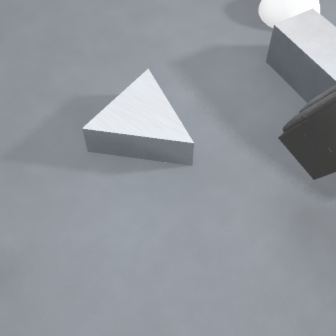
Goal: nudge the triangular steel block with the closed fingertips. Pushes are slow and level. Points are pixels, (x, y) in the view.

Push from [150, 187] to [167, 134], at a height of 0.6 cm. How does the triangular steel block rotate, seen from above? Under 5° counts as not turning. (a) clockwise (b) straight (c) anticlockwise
c
